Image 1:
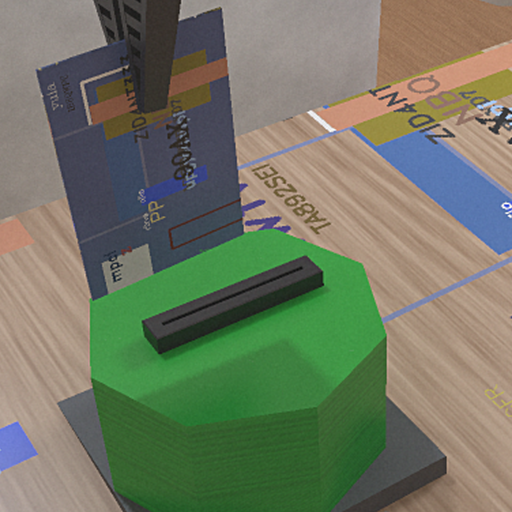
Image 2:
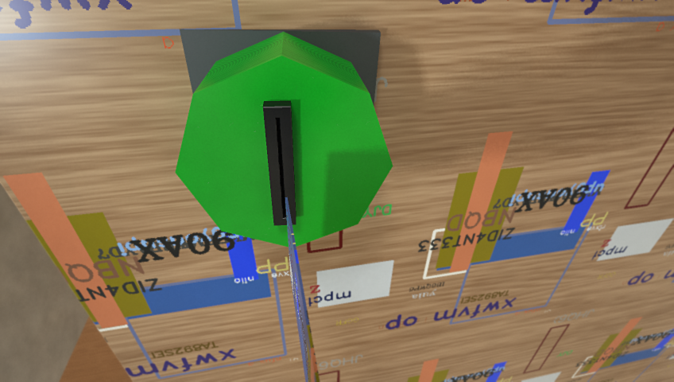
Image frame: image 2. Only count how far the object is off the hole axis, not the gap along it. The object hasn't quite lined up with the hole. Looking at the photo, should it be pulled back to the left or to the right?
It should be pulled back to the left.
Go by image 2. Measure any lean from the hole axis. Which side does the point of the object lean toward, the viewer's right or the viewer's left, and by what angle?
The viewer's left, 7°
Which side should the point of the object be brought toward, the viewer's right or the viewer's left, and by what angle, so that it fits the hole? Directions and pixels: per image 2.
The viewer's right, 7°
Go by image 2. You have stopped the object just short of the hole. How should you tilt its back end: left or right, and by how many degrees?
Left, 7°
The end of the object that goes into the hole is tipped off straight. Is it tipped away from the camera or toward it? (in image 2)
toward
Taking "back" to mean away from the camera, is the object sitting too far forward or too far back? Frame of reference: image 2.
too far back
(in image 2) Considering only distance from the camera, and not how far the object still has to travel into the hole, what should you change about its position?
Move it closer to the camera
